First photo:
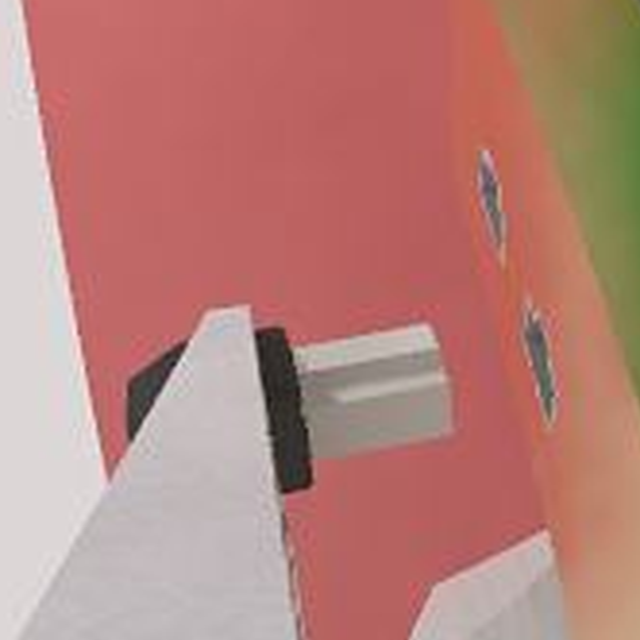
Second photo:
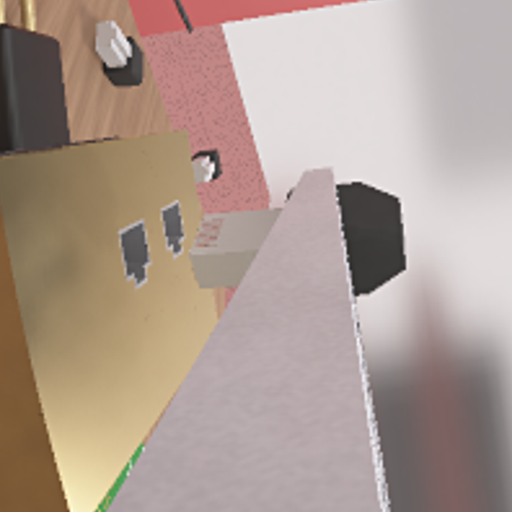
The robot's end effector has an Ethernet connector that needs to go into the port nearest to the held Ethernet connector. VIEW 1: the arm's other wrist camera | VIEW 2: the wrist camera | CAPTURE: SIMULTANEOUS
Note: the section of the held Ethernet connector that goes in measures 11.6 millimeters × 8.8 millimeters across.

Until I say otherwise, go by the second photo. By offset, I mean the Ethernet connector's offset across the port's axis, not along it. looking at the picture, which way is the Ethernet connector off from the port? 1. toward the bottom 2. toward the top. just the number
1
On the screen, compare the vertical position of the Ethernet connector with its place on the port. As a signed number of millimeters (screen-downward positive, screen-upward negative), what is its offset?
+1.4 mm
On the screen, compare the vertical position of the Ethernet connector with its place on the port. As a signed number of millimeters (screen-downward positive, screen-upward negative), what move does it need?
-1.4 mm
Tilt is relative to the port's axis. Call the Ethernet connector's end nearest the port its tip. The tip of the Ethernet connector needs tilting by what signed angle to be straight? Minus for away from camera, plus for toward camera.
+3°
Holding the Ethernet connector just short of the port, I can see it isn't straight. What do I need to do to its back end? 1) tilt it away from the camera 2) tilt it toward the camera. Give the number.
1
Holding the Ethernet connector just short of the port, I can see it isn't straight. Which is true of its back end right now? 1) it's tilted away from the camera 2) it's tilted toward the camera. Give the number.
2
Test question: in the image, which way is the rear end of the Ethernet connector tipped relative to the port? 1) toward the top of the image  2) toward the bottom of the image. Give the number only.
2
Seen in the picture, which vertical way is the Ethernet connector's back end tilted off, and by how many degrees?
Down, 2°
